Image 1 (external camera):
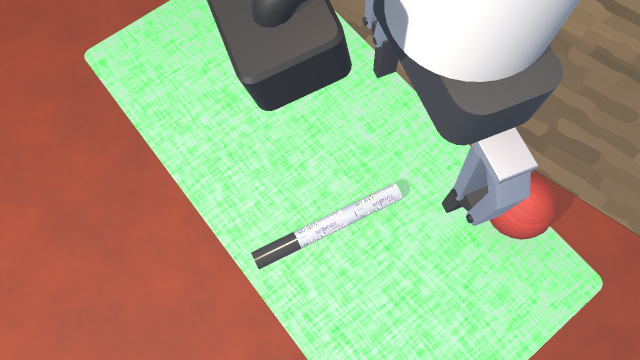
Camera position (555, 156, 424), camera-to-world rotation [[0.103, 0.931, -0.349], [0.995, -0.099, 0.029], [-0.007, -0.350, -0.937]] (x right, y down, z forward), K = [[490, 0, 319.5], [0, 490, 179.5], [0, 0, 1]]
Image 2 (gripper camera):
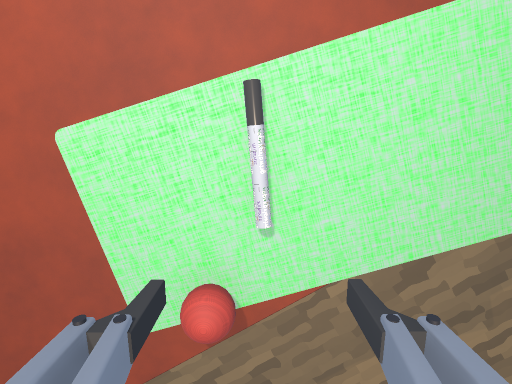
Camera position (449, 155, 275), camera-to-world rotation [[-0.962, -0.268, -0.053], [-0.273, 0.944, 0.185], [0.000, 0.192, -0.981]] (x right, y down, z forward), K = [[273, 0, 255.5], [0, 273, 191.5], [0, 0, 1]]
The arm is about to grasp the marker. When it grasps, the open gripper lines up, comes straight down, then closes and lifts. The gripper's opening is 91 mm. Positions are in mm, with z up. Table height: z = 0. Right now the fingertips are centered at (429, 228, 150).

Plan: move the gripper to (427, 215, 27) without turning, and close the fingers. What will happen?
The fingers miss it, and close on air.
